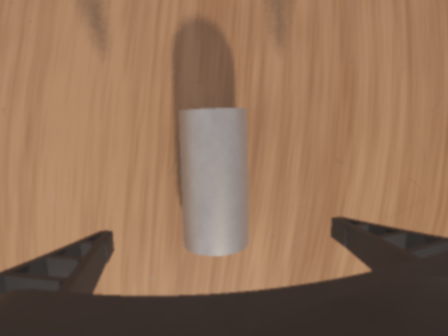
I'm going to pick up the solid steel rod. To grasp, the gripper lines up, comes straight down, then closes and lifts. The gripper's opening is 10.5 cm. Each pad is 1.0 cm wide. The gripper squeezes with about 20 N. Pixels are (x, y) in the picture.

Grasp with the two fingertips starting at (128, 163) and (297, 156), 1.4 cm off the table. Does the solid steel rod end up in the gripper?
Yes
